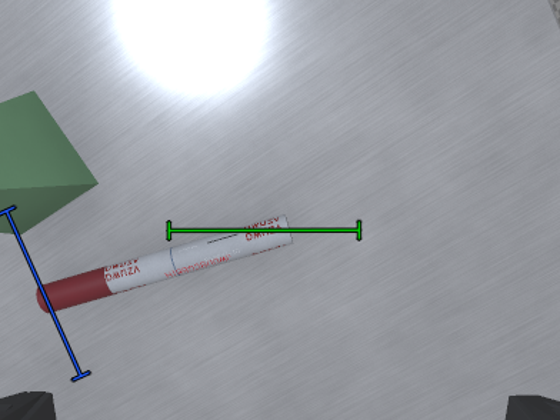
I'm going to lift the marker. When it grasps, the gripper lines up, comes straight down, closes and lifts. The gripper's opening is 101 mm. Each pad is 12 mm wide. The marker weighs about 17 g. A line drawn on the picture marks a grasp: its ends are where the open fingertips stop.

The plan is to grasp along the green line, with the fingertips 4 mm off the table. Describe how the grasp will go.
It slips out as the fingers close.
